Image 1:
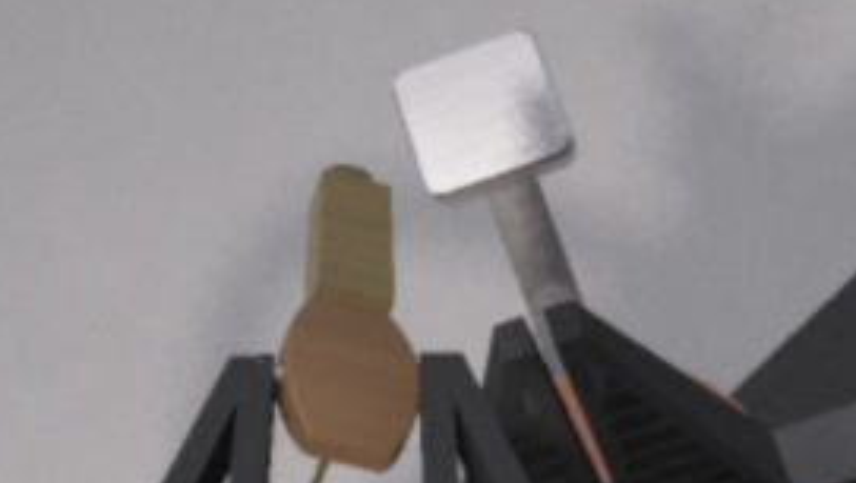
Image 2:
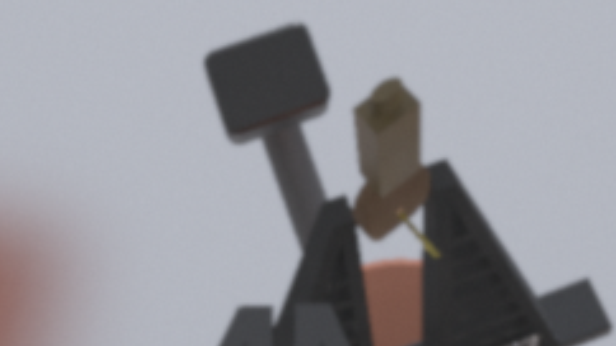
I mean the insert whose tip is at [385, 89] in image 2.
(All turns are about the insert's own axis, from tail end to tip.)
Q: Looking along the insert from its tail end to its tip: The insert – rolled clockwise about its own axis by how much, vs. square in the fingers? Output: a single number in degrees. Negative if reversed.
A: 18
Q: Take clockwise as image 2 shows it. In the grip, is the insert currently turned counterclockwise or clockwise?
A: counterclockwise
